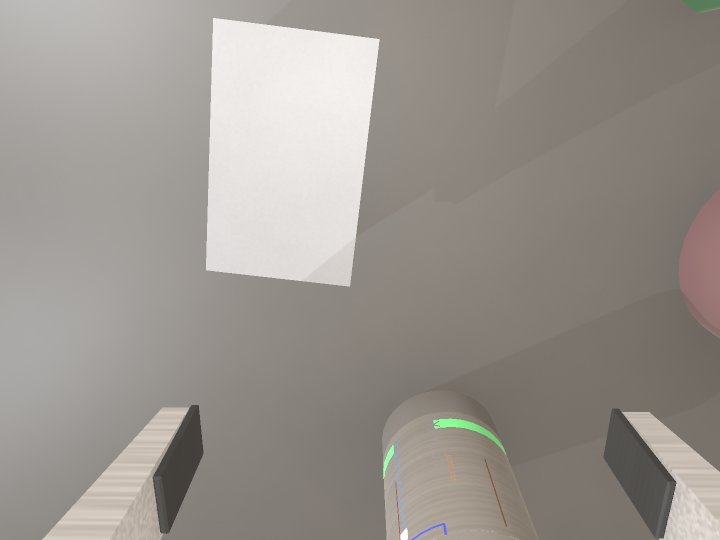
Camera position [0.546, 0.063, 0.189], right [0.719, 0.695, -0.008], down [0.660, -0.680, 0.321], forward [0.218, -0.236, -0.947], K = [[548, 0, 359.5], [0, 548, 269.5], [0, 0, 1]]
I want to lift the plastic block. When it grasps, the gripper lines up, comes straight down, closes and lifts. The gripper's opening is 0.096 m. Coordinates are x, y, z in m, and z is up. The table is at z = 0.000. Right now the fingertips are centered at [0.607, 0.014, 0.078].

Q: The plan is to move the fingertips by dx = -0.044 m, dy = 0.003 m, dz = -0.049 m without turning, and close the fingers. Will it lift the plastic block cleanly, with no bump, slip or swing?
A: Yes.

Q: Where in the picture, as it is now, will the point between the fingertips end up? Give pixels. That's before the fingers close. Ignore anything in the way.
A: [299, 240]

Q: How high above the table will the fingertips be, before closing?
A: 0.029 m
